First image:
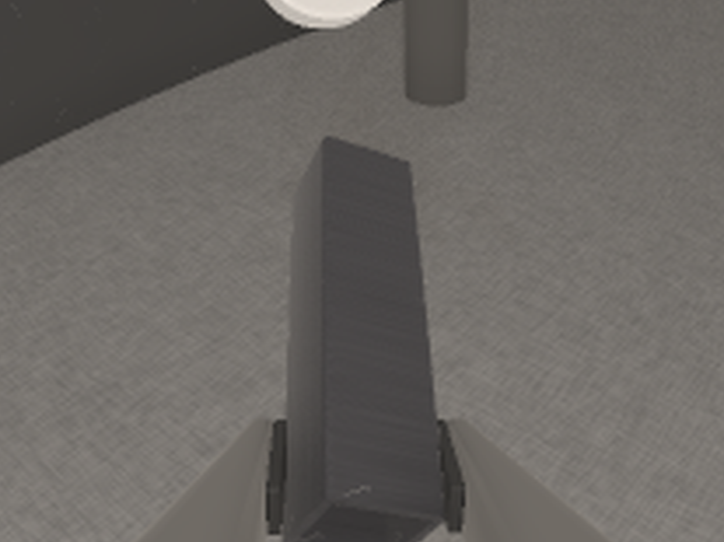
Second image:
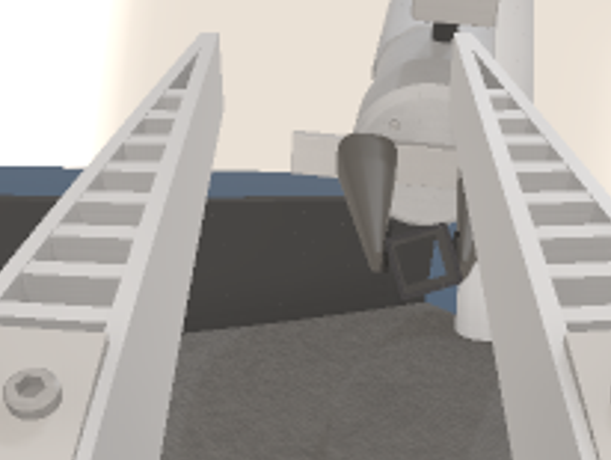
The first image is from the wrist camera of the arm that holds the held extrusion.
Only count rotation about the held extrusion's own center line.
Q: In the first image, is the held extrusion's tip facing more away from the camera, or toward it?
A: Away
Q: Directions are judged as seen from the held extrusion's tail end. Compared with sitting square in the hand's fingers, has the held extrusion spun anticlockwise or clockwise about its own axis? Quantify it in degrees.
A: Clockwise, 22°
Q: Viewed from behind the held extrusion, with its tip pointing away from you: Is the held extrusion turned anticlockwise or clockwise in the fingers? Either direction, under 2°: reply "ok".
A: Clockwise
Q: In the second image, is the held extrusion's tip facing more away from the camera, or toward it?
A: Toward
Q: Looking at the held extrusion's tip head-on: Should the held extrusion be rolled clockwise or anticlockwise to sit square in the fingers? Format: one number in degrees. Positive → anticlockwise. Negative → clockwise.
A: -22
